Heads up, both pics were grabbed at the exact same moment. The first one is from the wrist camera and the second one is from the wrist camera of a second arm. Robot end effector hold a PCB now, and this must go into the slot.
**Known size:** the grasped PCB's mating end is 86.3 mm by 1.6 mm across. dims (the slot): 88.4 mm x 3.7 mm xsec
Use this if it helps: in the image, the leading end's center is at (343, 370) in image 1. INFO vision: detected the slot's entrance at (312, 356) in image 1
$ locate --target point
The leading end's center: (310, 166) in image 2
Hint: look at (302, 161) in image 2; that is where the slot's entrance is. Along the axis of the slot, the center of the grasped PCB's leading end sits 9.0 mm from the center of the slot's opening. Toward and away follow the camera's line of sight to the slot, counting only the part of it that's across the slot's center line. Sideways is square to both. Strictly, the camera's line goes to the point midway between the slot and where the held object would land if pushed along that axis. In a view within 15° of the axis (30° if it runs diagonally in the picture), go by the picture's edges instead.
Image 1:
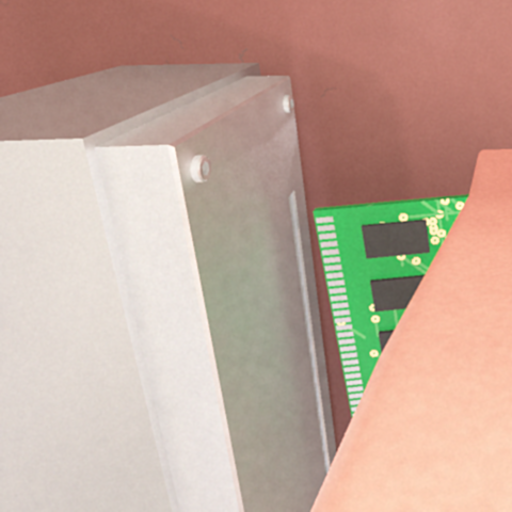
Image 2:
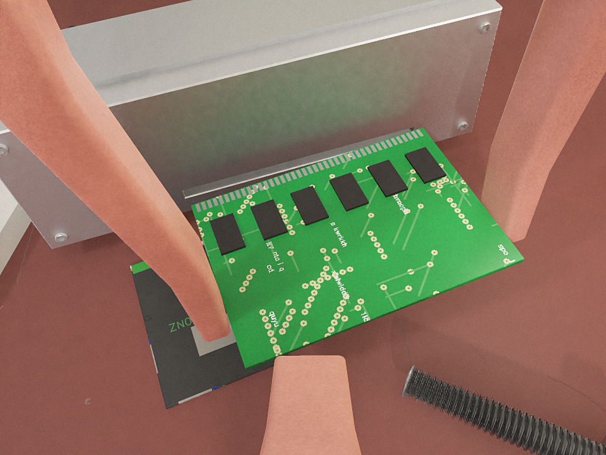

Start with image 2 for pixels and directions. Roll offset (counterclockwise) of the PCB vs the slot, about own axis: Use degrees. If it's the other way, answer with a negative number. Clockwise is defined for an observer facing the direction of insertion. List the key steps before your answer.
Across its leading end, its midline runs from (197, 204) to (417, 130)
Matched to the slot, that would run from (196, 203) to (416, 132)
So it's rolled about 1° counterclockwise
Answer: 1
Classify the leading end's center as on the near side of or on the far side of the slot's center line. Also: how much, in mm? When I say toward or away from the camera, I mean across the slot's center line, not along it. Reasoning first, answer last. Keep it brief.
Image 2: leading end at (310, 166), slot at (302, 161)
Image 1: leading end at (343, 370), slot at (312, 356)
Let g be the gap along the axis, d the offset away from image 2's camera, and s the offset to the right in image 2
s ≈ 1.9 mm
In image 2 it looks 2.6 mm out along the axis: 0.74 g + 0.68 d = 2.6
In image 1 it looks 3.5 mm across the axis (down is positive): -0.78 d - 0.62 s = 3.5
Solving: g = 9.0 mm, d = -6.0 mm
Answer: 6.0 mm to the near side
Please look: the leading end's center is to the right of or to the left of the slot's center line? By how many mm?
1.9 mm right
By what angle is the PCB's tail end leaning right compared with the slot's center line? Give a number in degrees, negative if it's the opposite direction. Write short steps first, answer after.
Leading end at (310, 166)
50 mm back along its center line: (372, 279)
If it were straight, that would be at (364, 282)
The difference has a component of 9.2 px right
At about 3.41 px/mm, that's 9.2 / 3.41 = 2.7 mm
Its tail end leans asin(2.7 / 50) = 3° that way, so its leading end points left
Answer: 3
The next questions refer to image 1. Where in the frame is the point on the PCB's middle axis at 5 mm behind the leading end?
(364, 368)
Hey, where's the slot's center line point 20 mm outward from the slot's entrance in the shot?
(392, 351)
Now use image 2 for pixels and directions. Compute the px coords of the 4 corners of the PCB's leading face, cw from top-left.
(196, 203), (417, 128), (417, 132), (197, 206)
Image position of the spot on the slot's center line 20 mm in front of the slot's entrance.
(320, 201)
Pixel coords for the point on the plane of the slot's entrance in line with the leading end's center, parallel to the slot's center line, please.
(303, 149)
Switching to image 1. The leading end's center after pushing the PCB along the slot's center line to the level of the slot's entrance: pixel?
(305, 373)
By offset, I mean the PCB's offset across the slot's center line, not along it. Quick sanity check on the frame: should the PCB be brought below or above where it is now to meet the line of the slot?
Above
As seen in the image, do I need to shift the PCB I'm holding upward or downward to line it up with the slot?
upward
